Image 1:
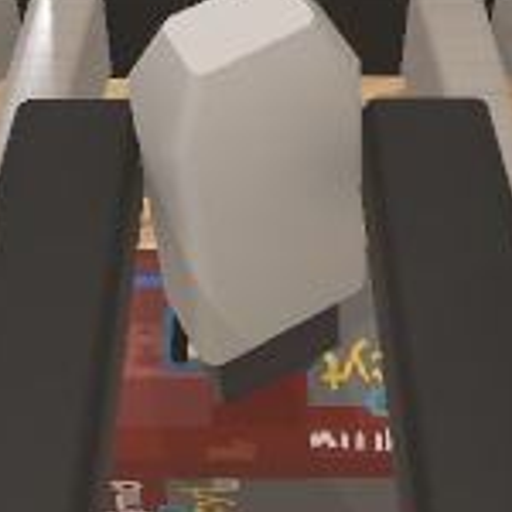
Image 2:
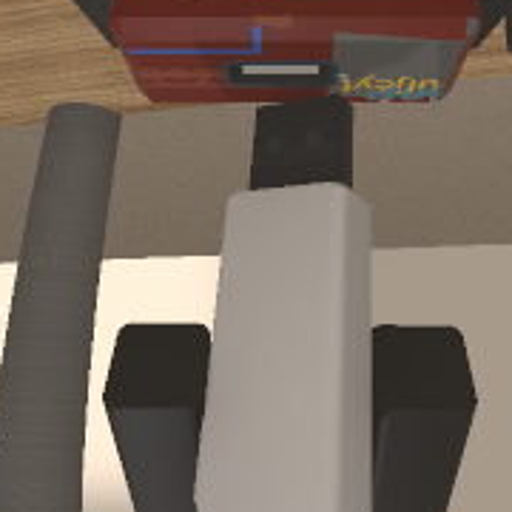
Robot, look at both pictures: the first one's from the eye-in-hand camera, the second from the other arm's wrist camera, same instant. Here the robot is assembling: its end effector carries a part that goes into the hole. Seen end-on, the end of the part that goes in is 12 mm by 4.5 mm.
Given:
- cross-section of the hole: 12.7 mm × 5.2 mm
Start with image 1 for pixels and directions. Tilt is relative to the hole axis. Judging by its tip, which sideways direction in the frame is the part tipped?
Right
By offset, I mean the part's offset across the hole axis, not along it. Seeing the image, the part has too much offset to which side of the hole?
The right
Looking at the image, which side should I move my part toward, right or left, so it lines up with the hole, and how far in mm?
Left, 3.0 mm
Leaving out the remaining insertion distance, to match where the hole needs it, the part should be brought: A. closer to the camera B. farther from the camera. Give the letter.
B
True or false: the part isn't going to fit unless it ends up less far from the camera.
False
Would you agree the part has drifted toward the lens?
Yes
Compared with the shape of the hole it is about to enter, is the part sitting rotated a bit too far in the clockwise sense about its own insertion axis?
No
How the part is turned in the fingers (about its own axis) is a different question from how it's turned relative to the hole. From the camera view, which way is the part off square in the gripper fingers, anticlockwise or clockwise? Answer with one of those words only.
anticlockwise
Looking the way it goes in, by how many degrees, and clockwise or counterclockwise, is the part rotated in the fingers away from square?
It's rotated 28° counterclockwise away from square.
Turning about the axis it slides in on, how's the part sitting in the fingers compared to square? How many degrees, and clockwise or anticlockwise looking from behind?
28 degrees anticlockwise
